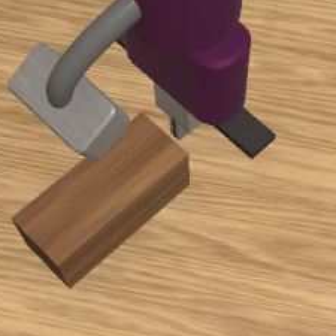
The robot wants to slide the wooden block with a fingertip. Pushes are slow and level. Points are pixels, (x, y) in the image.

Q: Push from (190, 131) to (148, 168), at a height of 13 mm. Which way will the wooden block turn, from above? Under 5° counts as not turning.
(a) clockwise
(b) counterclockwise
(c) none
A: c
